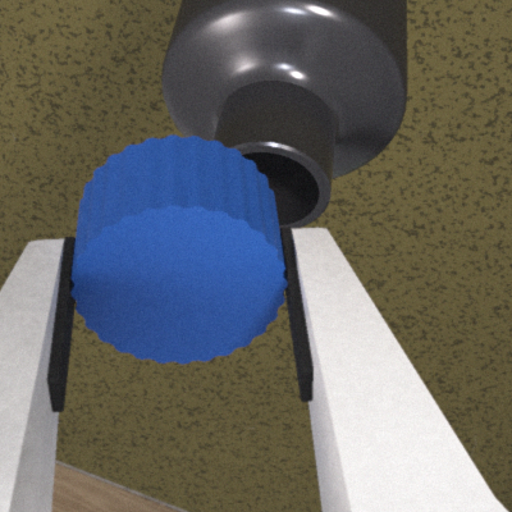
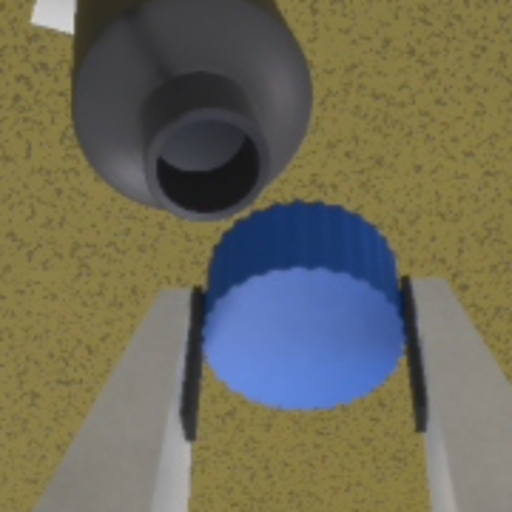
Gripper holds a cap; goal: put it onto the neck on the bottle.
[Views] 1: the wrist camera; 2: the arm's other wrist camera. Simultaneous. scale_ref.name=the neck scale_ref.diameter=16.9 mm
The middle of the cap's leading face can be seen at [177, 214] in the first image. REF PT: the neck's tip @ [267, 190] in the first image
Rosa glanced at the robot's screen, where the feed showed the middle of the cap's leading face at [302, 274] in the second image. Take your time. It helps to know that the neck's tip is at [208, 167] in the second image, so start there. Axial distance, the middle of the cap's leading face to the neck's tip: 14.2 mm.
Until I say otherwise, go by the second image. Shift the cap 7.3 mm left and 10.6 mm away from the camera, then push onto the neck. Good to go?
No. That move goes the wrong way. Swing the cap's back end 12° right and 4° toward the camera, pivoting on its leading end. Move the cap 7.3 mm left and 10.6 mm toward the camera. Then guide it straight on.
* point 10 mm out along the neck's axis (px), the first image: [258, 247]
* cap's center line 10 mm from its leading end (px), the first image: [178, 275]
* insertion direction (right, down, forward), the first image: [0.18, -0.60, 0.78]
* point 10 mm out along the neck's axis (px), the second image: [218, 205]
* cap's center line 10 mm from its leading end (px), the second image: [303, 330]
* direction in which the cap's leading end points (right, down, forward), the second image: [-0.01, -0.50, 0.86]
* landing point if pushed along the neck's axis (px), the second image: [281, 217]
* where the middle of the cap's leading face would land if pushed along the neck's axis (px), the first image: [197, 133]
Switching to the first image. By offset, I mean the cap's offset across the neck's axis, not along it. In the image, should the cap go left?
No
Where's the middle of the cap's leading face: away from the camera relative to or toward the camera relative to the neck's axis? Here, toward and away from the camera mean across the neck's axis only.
toward
